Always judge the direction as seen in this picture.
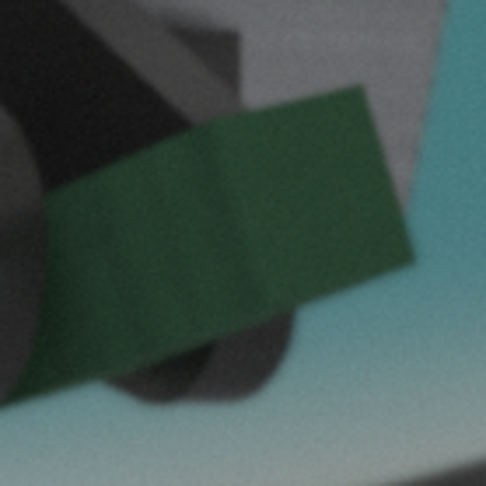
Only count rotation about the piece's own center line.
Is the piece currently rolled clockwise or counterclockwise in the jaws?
counterclockwise

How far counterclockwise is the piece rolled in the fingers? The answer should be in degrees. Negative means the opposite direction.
13
